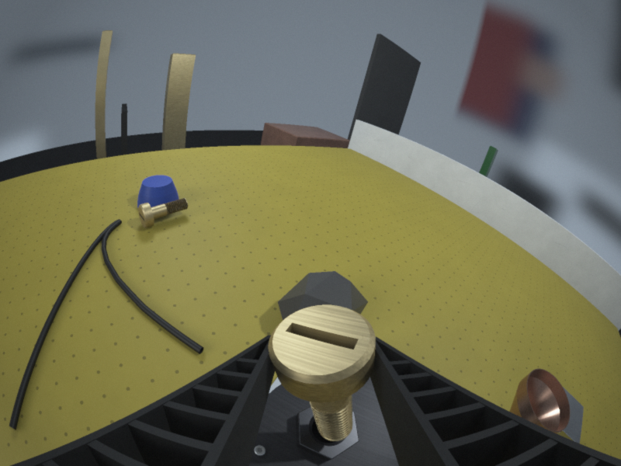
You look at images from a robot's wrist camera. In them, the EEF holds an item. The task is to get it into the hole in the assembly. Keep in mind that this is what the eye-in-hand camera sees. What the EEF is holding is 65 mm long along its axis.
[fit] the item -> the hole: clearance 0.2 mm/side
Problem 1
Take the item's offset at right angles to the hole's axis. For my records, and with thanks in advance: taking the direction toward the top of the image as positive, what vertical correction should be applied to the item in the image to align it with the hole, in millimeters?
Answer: +2.6 mm
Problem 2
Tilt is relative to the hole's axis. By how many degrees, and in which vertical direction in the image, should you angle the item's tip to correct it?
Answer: 8.0° up
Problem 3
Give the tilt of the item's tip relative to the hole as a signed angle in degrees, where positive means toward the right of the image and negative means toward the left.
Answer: +19.8°
